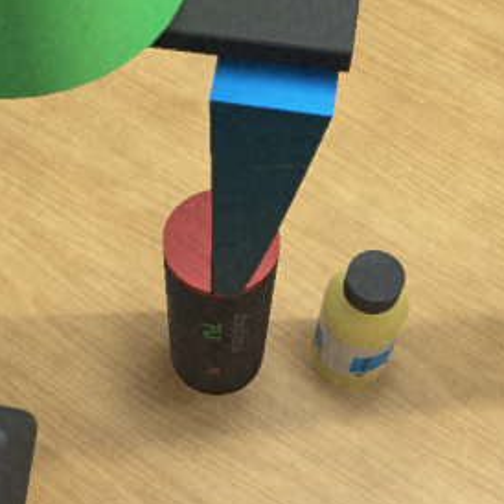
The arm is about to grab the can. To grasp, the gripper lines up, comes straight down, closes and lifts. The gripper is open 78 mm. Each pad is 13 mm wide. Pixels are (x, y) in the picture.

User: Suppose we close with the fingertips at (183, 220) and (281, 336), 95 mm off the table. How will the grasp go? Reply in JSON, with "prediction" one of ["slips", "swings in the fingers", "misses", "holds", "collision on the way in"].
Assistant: {"prediction": "holds"}
